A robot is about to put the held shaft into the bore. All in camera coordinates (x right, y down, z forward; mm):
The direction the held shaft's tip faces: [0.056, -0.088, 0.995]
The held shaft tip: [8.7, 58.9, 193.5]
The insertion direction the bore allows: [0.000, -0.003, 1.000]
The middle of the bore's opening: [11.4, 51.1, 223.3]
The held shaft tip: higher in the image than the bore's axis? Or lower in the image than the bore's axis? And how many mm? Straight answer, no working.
7.7 mm lower

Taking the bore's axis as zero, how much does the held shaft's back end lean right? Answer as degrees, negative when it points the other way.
-3

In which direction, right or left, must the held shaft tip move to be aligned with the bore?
right

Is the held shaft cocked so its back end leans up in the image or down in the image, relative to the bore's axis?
down
